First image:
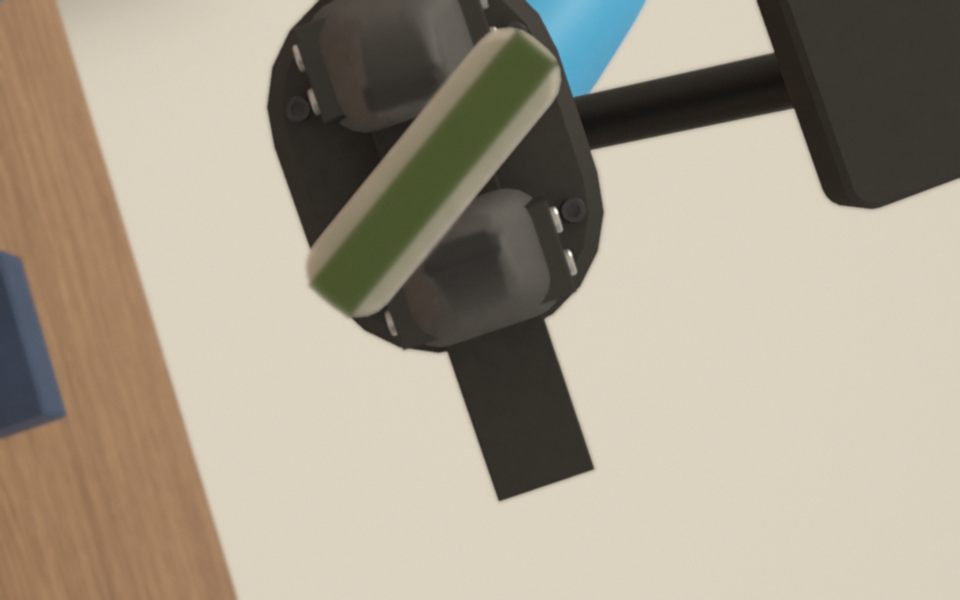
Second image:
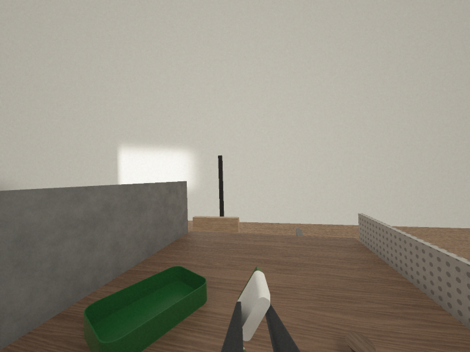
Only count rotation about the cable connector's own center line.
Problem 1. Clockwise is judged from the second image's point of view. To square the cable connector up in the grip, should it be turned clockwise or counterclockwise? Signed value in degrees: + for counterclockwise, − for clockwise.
31.8
